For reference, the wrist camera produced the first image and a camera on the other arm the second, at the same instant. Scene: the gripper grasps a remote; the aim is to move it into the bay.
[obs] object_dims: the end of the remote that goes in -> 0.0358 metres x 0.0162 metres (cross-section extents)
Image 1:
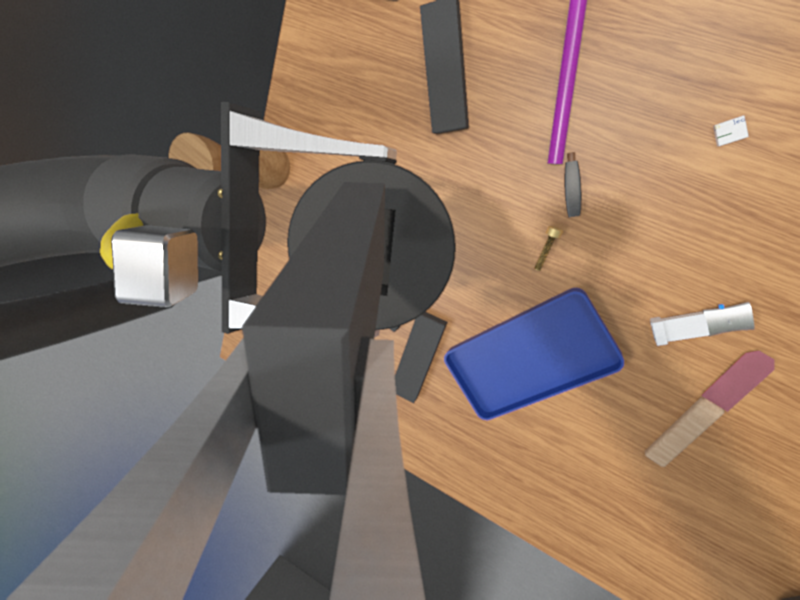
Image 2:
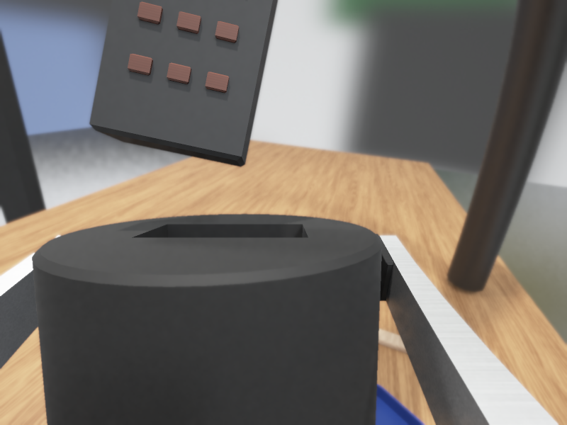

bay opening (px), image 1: x=368, y=251
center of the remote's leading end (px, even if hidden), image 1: x=365, y=225
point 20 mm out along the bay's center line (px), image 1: x=362, y=257
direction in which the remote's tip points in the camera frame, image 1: [0.02, -0.44, 0.90]
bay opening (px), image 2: x=228, y=229
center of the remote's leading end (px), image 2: x=175, y=150
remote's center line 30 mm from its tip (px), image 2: x=197, y=37
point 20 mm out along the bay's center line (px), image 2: x=227, y=154
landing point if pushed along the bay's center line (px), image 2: x=178, y=229
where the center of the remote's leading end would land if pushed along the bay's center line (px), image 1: x=372, y=222
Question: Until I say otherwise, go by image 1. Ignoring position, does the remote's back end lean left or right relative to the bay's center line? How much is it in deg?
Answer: right, 3°
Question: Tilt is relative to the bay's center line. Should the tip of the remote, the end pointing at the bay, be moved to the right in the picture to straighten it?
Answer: Yes
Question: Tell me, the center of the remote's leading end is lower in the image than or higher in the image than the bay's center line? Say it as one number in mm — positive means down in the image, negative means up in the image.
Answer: -13.5
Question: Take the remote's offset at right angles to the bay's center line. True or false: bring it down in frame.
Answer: True
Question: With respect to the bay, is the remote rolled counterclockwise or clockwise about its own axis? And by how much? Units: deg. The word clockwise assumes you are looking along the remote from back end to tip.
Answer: counterclockwise, 4°
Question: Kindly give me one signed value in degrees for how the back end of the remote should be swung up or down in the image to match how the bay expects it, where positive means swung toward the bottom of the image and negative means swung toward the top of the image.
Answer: -12°
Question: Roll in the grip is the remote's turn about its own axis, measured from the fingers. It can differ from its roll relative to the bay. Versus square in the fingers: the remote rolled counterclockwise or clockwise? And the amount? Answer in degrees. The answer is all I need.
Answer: 0°
